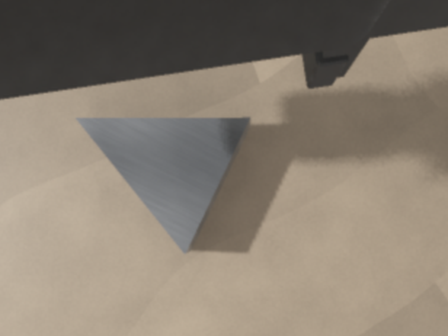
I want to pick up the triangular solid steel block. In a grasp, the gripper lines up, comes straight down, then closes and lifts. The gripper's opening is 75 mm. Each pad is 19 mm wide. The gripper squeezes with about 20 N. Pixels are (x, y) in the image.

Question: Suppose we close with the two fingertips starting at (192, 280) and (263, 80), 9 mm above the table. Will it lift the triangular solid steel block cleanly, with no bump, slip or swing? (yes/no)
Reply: yes
